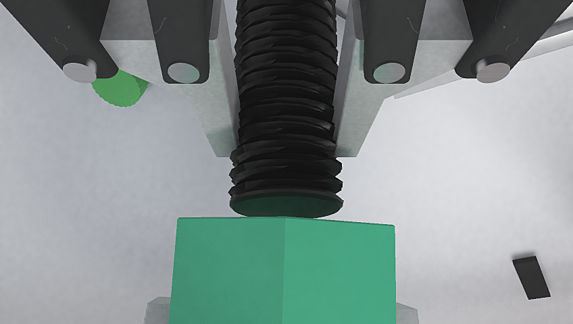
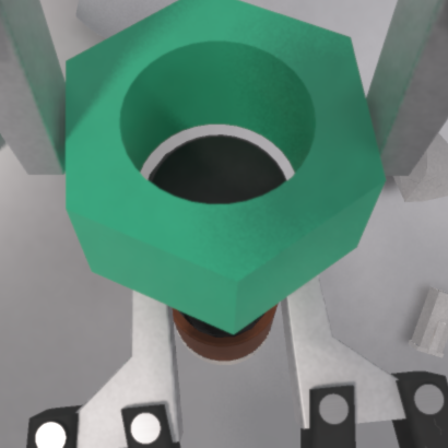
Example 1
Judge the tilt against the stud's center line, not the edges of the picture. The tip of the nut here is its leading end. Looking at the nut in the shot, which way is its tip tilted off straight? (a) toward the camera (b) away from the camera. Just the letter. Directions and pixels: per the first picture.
a
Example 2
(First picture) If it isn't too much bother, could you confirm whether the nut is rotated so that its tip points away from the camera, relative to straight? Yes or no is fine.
No
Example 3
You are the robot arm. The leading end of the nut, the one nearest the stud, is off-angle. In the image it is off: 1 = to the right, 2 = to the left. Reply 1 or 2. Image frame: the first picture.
1
